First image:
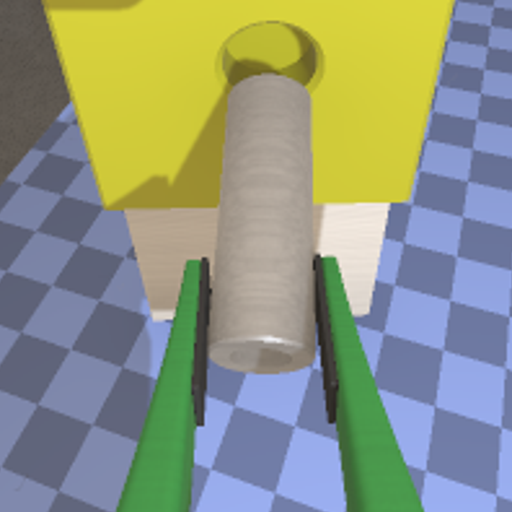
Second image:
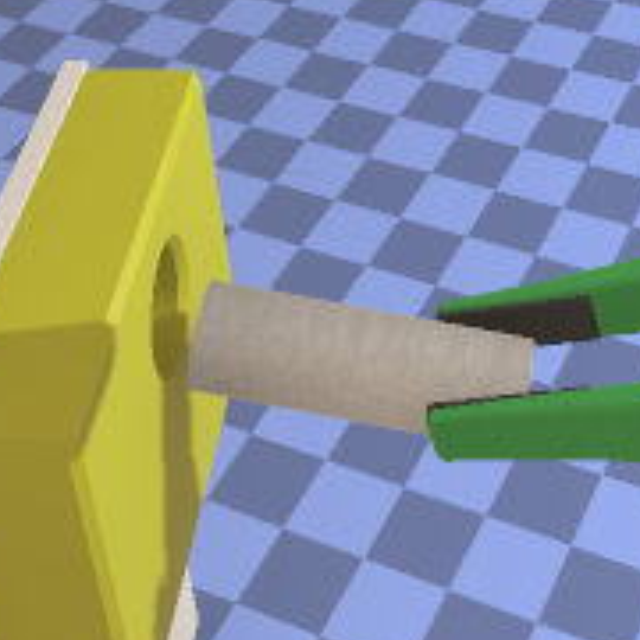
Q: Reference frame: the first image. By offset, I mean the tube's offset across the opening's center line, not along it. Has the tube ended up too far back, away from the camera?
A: Yes

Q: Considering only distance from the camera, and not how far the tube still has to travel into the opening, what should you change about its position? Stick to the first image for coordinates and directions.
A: Move it closer to the camera

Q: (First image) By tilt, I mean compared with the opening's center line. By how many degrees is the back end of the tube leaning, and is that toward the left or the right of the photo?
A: 4°, toward the left.

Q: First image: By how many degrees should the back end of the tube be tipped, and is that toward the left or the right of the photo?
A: 4°, toward the right.

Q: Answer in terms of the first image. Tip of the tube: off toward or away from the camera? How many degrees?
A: Toward, 9°

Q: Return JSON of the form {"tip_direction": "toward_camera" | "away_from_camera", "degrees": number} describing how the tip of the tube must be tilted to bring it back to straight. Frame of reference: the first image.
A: {"tip_direction": "away_from_camera", "degrees": 9}

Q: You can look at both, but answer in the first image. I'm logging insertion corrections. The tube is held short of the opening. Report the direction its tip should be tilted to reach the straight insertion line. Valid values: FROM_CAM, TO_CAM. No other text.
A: FROM_CAM
